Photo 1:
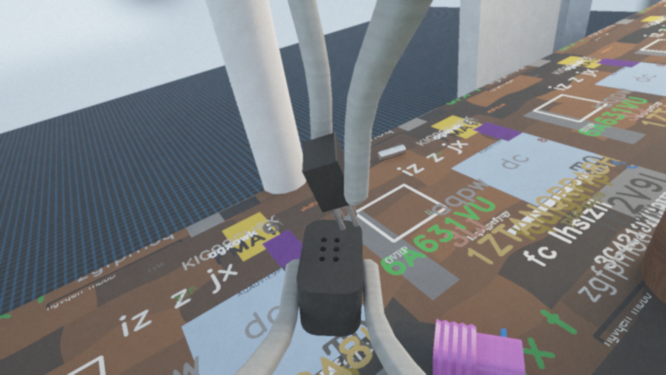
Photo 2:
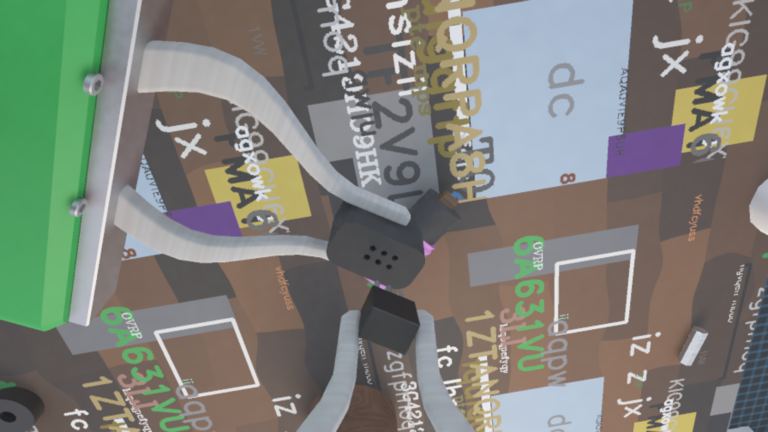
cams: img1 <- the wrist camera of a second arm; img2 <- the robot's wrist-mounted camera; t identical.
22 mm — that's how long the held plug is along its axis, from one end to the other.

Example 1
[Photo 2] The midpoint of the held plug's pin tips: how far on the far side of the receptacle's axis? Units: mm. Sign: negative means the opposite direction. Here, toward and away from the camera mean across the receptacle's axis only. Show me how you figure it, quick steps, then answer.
Photo 2: tip at [386, 293], receptacle at [380, 257]
Photo 1: tip at [348, 216], receptacle at [329, 248]
Let g be the gap along the axis, d the offset away from photo 2's camera, and s the offset to the right in photo 2
s ≈ 1.7 mm
In photo 2 it looks 9.5 mm out along the axis: 0.61 g + 0.8 d - 0.01 s = 9.5
In photo 1 it looks 5.1 mm across the axis (right is positive): 0.92 d - 0.39 s = 5.1
Solving: g = 7.4 mm, d = 6.3 mm
So: +6.3
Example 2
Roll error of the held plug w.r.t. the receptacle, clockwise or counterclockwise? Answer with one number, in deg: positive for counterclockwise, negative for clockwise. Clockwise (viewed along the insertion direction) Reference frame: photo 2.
+4
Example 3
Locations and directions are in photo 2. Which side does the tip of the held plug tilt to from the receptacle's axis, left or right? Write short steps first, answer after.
Tip at [386, 293]
20 mm back along its center line: [388, 327]
If it were straight, that would be at [385, 352]
The difference has a component of 3.2 px right
At about 4.39 px/mm, that's 3.2 / 4.39 = 0.7 mm
Its tail end leans asin(0.7 / 20) = 2° that way, so its tip points left
So: left
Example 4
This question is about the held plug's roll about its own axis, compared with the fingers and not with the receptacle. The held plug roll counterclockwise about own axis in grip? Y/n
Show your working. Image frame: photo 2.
Across its tip, its midline runs from [372, 287] to [399, 298]
Square in the fingers, that would run from [371, 293] to [400, 292]
So it's rolled about 25° clockwise
So: no
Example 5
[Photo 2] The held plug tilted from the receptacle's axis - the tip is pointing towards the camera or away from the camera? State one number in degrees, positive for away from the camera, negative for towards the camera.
+19
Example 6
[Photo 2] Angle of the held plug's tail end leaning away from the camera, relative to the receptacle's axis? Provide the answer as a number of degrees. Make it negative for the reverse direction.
-19
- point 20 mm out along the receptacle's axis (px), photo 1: [328, 185]
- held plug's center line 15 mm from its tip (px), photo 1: [329, 173]
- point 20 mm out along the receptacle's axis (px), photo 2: [379, 309]
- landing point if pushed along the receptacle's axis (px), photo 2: [386, 275]
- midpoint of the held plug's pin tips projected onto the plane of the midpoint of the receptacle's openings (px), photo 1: [348, 238]
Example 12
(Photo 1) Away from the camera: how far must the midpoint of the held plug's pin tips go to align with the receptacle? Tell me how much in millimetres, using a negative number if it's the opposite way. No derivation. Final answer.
-4.1
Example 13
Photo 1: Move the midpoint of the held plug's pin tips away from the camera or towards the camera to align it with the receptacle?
towards
